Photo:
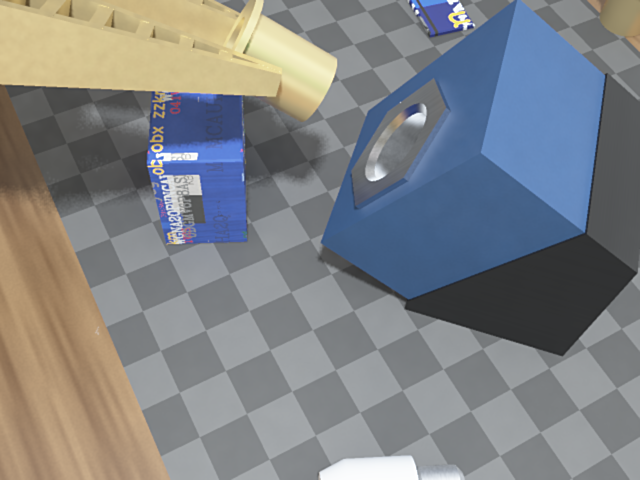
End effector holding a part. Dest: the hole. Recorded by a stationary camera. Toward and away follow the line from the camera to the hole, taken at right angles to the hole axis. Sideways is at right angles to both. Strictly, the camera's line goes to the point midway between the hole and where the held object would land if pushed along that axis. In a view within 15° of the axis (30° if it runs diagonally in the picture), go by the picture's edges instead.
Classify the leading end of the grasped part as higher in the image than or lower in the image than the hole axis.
lower
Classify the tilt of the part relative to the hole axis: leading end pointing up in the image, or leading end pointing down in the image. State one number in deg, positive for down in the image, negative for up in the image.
-6
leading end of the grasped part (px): [317, 89]
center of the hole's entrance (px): [394, 141]
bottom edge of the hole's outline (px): [371, 173]
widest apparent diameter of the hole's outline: 79 px
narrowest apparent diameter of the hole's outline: 27 px
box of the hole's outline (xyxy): [369, 109, 421, 174]
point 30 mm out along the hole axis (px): [313, 82]
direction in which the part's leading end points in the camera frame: [0.85, 0.41, 0.34]
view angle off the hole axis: 69°
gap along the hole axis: 27.6 mm
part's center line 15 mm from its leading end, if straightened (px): [273, 57]
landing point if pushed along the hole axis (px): [392, 144]
